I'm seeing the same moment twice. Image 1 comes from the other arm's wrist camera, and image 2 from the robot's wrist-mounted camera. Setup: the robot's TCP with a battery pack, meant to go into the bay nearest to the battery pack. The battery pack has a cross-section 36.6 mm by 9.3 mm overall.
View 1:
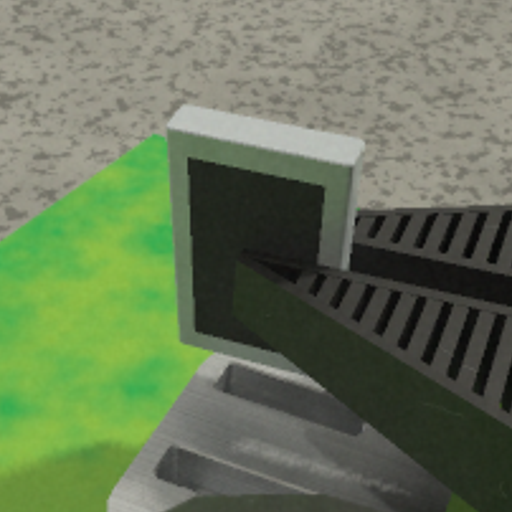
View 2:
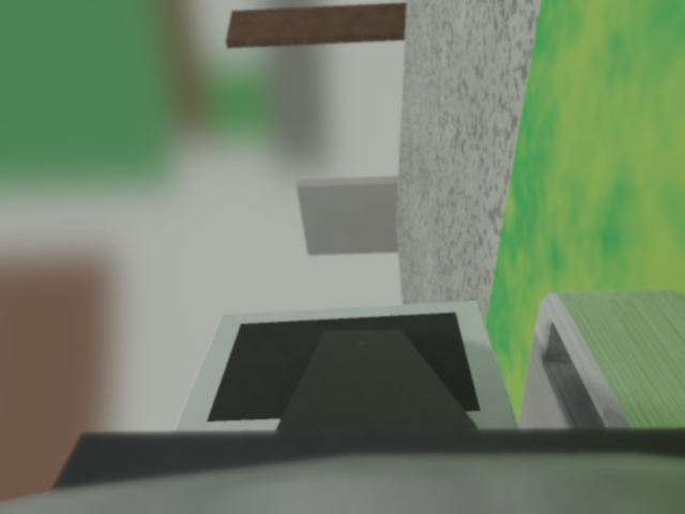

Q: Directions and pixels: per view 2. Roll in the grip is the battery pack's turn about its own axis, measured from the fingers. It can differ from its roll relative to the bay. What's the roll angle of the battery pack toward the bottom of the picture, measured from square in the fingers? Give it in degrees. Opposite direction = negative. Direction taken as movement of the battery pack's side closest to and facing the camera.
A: -1
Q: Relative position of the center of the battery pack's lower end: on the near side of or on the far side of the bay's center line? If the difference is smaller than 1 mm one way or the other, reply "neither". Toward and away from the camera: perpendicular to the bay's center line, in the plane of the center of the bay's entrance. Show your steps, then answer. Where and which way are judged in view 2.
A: View 2: leading end at (494,374), bay at (579,414)
View 1: leading end at (256,349), bay at (291,397)
Let g be the gap along the axis, d the offset away from view 2's camera, and s the offset downward in view 2
s ≈ -6.8 mm
In view 2 it looks 13.2 mm out along the axis: 0.94 g + 0.34 d + 0.01 s = 13.2
In view 1 it looks -9.6 mm across the axis (right is positive): -0.87 d + 0.49 s = -9.6
Solving: g = 11.5 mm, d = 7.2 mm
So: far side
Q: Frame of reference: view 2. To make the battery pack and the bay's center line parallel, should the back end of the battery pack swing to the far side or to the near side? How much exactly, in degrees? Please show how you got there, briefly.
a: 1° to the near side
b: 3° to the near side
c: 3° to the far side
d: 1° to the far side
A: If it were straight, the battery pack would be seen about 77° from end-on
It's seen about 80° from end-on
Its back end leans 80 - 77 = 3° to the far side, so its leading end points to the near side
So: b
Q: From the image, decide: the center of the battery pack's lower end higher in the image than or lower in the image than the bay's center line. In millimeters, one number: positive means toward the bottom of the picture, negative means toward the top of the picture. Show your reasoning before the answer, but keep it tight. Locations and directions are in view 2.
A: Leading end at (494,374), bay at (579,414)
Gap along the axis ≈ 11.6 mm
Pushed straight in, it lands at (559,373)
Its miss has a component of 41.3 px toward the top of the picture
Scale that way ≈ 6.08 px/mm
Offset = 41.3 / 6.08 = 6.8 mm
So: -6.8
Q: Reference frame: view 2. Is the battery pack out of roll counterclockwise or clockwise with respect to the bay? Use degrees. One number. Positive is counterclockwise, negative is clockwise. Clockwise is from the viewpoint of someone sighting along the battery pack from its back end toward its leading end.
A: +3
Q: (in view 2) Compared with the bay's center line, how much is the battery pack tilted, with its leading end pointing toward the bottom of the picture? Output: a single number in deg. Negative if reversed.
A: -1
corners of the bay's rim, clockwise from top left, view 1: (229,361), (372,407), (358,436), (212,386)
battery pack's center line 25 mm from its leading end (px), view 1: (259,260)
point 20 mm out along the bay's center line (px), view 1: (300,332)
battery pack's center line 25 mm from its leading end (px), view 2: (355,381)
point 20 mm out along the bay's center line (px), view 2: (456,416)
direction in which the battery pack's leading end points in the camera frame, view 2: [1.00, -0.06, -0.08]
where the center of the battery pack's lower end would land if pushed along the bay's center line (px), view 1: (253,385)
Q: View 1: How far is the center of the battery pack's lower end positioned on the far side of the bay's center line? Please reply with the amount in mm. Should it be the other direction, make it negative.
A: +2.7
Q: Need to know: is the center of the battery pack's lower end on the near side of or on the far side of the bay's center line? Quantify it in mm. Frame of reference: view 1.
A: 2.7 mm to the far side
